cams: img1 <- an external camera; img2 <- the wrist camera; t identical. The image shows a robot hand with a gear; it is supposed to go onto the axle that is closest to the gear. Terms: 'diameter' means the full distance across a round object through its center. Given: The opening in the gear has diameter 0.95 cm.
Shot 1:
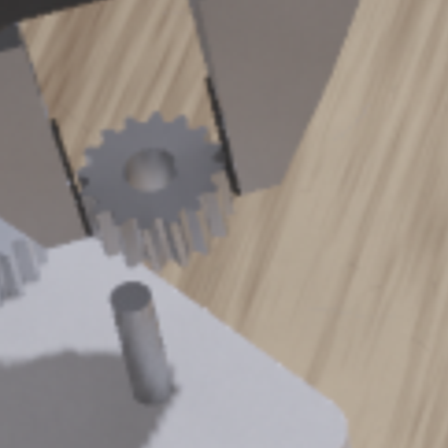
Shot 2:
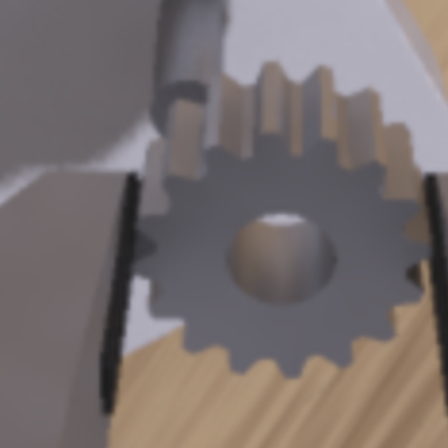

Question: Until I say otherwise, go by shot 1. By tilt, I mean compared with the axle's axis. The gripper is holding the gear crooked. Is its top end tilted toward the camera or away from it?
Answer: toward
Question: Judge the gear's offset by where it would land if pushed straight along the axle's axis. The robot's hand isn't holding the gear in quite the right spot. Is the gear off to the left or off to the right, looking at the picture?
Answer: It's off to the right.
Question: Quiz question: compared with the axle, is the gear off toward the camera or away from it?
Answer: Away from it
